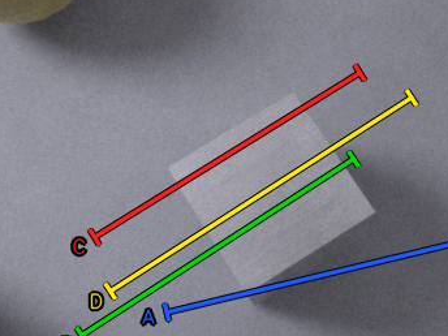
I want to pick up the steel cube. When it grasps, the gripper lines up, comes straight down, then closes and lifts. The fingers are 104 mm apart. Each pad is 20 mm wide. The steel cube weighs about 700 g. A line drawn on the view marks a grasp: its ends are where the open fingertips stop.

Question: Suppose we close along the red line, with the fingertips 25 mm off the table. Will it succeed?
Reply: Yes
